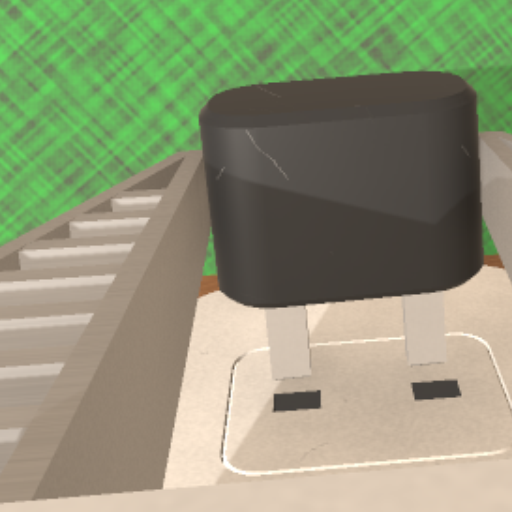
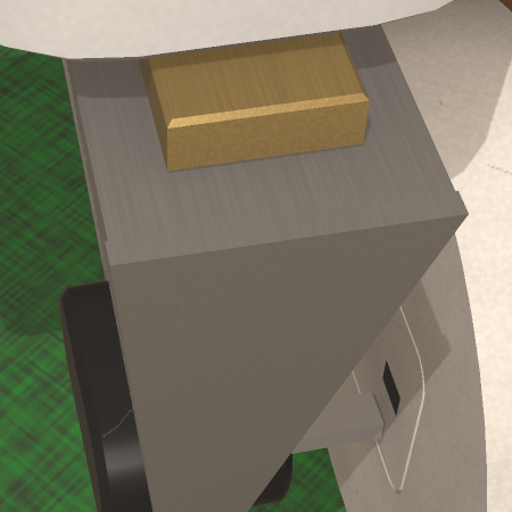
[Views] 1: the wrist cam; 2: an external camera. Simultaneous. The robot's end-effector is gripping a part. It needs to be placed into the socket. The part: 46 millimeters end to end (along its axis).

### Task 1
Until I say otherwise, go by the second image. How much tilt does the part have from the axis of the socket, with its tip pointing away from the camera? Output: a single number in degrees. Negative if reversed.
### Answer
1
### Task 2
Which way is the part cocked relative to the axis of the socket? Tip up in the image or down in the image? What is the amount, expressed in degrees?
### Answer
Up, 1 degree
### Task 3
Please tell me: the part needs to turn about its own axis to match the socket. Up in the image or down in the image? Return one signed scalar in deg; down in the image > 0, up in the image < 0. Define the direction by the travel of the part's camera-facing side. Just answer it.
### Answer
0
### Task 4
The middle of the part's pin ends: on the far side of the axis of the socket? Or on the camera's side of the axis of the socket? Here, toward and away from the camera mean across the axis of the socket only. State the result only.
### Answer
Far side
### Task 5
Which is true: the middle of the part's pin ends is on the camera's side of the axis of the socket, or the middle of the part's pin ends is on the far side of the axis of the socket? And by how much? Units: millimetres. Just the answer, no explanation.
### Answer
Far side, 4 mm
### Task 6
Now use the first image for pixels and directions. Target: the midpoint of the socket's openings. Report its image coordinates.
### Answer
(367, 395)
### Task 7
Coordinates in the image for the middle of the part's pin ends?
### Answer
(359, 366)
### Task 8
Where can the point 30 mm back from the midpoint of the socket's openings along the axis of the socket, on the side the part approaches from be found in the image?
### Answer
(358, 217)
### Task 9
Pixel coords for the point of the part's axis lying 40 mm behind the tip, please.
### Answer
(340, 132)
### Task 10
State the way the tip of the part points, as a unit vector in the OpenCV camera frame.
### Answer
[0.07, 0.97, 0.25]
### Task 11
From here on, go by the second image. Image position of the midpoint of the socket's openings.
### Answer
(371, 332)
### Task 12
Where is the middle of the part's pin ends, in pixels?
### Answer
(358, 359)
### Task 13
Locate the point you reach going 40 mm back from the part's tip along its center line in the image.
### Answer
(119, 400)
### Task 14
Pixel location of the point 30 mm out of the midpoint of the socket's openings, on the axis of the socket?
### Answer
(188, 360)
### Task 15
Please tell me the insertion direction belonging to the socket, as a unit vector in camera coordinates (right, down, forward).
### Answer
[0.99, -0.14, 0.07]
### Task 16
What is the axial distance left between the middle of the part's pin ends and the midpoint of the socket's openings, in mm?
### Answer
2 mm
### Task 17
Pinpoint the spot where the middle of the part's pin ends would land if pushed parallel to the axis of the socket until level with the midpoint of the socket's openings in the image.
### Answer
(368, 357)
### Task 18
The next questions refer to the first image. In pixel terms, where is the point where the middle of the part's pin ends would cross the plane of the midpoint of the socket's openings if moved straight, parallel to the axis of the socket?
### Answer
(360, 376)
